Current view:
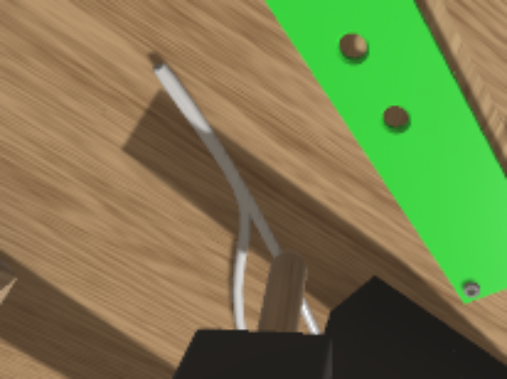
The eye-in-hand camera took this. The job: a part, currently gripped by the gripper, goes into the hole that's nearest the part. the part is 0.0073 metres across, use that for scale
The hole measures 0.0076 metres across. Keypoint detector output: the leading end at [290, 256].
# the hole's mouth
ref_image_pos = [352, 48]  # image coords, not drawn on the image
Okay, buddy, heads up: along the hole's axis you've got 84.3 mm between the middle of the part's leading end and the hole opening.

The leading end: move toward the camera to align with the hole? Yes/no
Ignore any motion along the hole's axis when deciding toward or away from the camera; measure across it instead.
Yes
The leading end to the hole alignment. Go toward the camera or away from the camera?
Toward
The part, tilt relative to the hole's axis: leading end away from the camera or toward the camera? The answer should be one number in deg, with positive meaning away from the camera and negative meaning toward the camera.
8.0
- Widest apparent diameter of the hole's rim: 29 px
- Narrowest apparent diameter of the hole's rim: 26 px
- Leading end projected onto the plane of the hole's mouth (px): [335, 55]
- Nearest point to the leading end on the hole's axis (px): [313, 249]
